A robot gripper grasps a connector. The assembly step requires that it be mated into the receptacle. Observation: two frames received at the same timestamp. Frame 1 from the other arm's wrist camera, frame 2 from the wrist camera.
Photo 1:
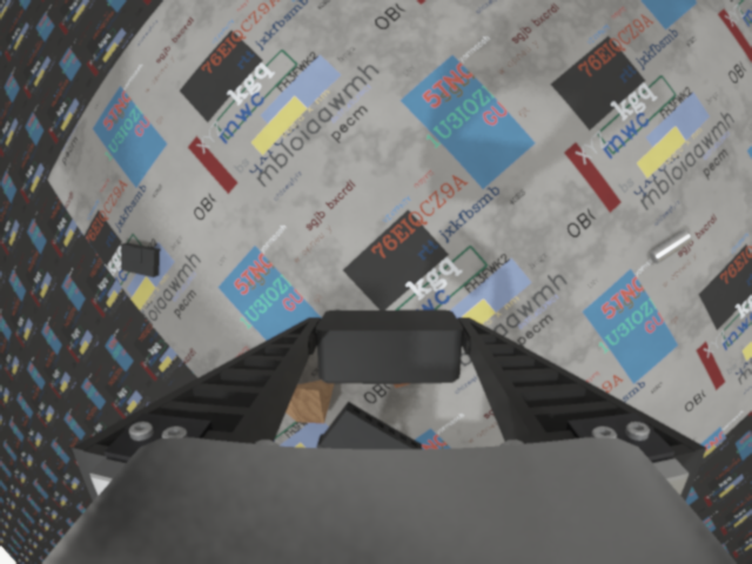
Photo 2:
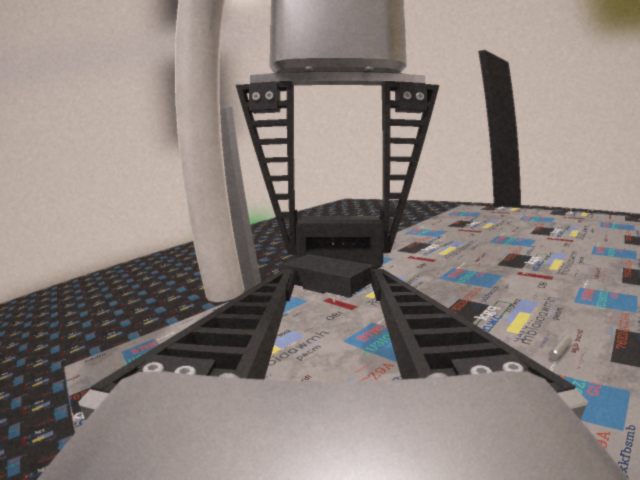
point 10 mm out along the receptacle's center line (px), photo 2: (339, 248)
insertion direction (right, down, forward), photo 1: [0.00, -0.98, -0.19]
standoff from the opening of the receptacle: 29.2 mm
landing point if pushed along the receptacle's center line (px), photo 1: (385, 365)

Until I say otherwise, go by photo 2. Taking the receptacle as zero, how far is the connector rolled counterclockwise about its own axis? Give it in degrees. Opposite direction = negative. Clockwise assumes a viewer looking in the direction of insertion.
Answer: 0

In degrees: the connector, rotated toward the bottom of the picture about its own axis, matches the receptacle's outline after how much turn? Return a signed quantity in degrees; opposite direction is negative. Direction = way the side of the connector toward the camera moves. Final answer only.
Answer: 0
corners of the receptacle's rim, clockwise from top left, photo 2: (304, 237), (371, 236), (371, 251), (304, 251)
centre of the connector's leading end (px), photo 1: (386, 428)
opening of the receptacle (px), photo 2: (338, 244)
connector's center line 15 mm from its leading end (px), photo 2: (322, 274)
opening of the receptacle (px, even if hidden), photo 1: (386, 370)

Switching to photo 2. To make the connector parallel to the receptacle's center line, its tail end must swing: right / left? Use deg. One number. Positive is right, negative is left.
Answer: 35

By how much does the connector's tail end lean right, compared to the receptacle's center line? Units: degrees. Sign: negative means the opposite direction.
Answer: -35
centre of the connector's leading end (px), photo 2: (339, 267)

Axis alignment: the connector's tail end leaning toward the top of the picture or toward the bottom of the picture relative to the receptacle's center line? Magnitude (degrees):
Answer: 1 deg down

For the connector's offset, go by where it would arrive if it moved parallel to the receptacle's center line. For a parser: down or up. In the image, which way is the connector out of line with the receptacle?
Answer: down

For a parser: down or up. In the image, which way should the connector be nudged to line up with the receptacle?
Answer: up
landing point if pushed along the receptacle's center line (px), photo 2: (338, 254)

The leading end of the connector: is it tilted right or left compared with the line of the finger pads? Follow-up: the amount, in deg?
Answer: 34 deg right
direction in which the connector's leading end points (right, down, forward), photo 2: [0.56, -0.19, 0.81]

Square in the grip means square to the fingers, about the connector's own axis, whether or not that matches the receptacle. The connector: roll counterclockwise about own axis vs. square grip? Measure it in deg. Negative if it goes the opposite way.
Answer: 0
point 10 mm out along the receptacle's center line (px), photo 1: (386, 394)

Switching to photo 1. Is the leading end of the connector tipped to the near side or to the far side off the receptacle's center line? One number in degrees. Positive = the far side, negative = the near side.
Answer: -2

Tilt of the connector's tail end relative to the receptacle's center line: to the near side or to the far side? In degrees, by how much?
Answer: 2 deg to the far side
